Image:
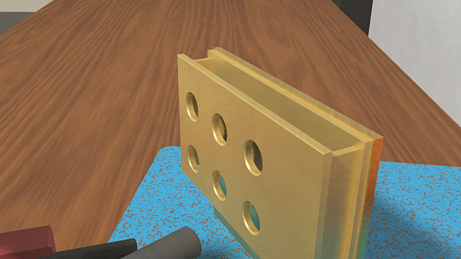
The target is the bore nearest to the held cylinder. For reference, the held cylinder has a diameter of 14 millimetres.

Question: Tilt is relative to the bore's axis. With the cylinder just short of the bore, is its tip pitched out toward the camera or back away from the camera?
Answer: Back away from the camera
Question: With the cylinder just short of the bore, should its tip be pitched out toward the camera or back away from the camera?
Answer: Out toward the camera
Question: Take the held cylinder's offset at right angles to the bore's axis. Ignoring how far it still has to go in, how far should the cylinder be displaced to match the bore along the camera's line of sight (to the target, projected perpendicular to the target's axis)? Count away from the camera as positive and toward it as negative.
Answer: -1.8 mm
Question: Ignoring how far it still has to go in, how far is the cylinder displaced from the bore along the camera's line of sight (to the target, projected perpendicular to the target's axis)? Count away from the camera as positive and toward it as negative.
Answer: +1.8 mm
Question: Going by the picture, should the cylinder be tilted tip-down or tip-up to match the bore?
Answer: tip-down
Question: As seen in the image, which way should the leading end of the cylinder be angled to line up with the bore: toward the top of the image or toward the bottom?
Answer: bottom
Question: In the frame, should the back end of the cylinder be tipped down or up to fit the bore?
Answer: up
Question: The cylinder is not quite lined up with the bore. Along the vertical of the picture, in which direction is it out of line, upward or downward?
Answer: Downward
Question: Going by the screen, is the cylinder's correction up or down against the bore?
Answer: The correction is up on the screen.
